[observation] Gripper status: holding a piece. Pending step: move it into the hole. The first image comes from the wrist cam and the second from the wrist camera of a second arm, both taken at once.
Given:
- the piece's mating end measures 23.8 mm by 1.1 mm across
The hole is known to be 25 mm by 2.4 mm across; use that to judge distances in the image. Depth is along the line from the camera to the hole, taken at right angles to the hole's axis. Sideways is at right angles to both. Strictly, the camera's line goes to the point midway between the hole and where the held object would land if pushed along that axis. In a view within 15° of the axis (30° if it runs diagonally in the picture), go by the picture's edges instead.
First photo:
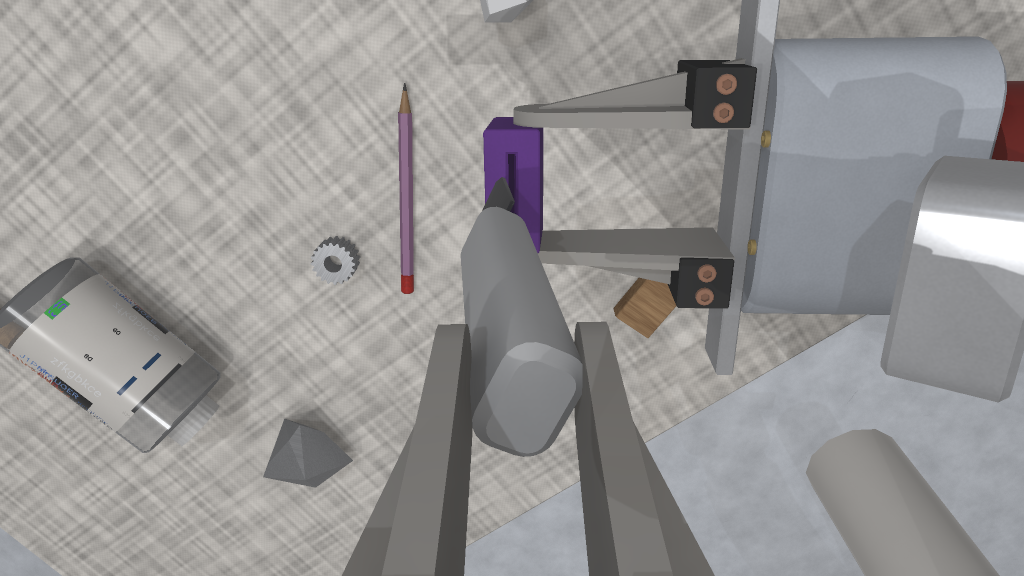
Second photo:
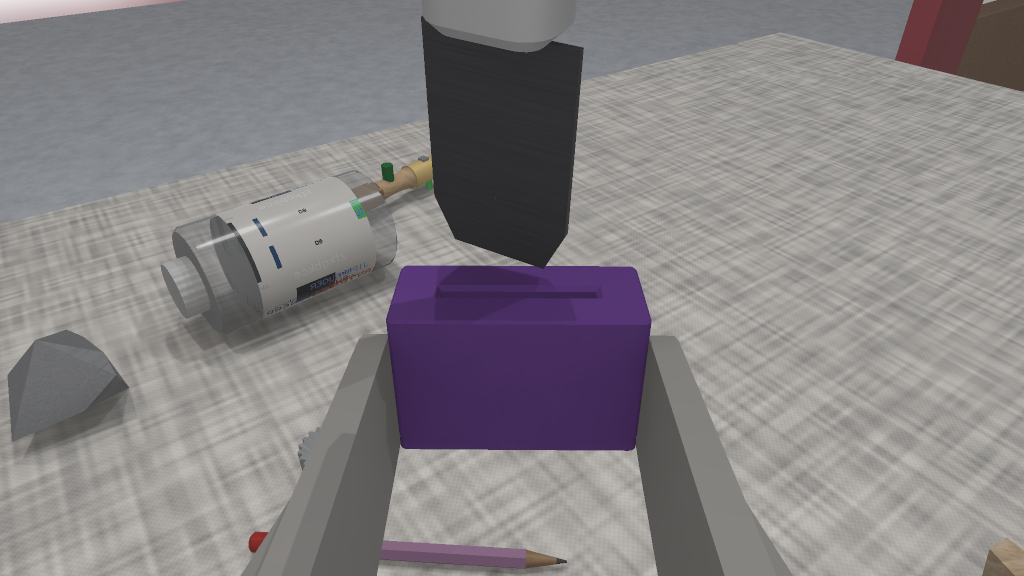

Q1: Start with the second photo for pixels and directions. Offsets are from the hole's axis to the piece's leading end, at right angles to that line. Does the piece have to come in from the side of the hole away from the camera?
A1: Yes

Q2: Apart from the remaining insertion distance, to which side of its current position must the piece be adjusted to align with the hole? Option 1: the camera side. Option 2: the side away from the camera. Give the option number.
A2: 1

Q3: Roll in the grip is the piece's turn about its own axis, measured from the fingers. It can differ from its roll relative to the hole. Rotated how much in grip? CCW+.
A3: -27.4°

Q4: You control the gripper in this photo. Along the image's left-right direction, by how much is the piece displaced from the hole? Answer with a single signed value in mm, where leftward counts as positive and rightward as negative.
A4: +3.2 mm

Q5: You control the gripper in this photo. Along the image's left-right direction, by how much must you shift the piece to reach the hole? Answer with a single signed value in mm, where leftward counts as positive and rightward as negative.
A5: -3.2 mm

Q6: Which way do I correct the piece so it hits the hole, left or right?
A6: right

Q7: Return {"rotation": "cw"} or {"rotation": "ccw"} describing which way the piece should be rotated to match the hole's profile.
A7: {"rotation": "ccw"}

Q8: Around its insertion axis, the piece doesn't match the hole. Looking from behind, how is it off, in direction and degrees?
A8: Clockwise by 26.9°

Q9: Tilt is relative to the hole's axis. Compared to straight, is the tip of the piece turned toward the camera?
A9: No

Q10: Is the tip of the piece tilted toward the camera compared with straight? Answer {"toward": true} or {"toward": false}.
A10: {"toward": false}

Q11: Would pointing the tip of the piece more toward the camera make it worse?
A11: No
